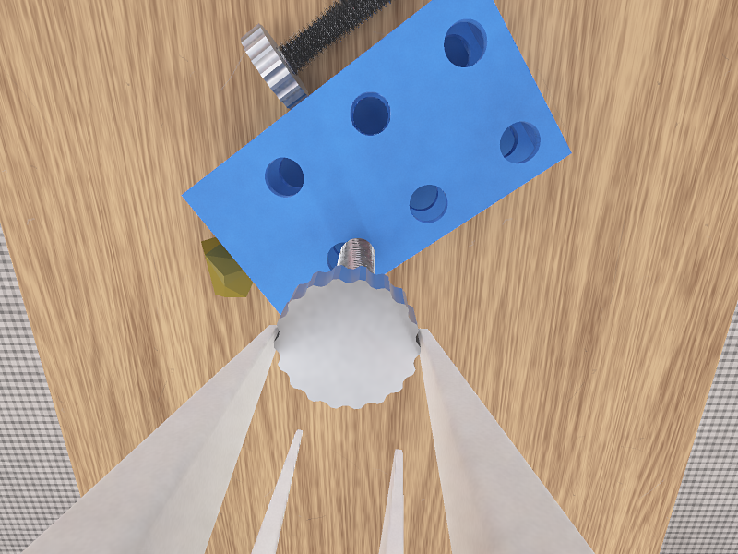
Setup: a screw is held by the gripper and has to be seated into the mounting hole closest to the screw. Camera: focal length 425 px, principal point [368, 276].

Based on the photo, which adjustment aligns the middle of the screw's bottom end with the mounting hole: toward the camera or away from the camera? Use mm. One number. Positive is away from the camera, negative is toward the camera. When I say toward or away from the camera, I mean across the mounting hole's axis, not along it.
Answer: 5.5
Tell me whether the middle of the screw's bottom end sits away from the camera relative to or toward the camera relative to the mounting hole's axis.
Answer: toward
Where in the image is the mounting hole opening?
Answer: [345, 259]
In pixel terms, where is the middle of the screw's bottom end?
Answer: [357, 254]
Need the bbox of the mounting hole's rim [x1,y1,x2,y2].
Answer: [326, 242, 363, 277]
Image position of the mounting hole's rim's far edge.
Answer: [342, 277]
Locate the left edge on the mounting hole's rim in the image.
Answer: [327, 257]
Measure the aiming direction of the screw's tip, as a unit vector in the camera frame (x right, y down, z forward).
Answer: [0.01, -0.33, 0.94]
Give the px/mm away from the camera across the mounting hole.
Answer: 1.7
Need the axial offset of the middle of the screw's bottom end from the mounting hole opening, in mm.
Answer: 3.0 mm
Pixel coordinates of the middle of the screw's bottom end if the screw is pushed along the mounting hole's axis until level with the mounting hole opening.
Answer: [357, 252]
